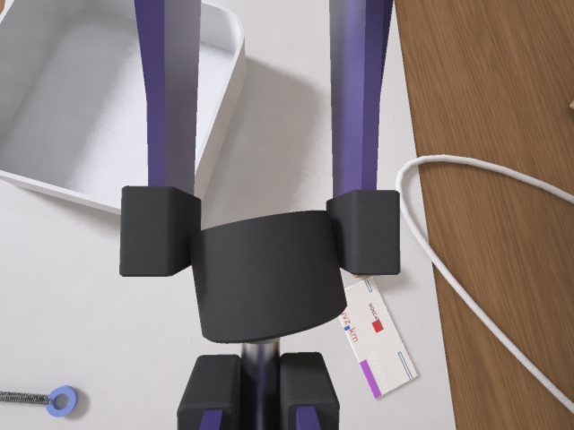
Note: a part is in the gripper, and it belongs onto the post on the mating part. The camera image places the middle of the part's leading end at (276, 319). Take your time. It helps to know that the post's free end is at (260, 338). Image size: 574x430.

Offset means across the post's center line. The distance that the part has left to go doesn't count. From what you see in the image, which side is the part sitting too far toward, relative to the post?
The right
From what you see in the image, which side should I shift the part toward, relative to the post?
The left
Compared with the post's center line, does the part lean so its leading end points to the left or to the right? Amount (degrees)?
10.7 degrees right
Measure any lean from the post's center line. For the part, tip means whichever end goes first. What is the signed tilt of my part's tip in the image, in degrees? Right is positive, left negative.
10.7°
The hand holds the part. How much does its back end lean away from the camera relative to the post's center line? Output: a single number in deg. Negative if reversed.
-0.5
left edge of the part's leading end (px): (204, 334)
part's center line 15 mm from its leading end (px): (264, 253)
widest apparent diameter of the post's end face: 39 px
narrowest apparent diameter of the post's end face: 10 px
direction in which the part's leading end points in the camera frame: [0.19, 0.98, -0.12]
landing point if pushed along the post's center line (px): (276, 338)
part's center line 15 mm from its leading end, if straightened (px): (276, 252)
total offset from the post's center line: 3.5 mm
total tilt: 10.7 degrees
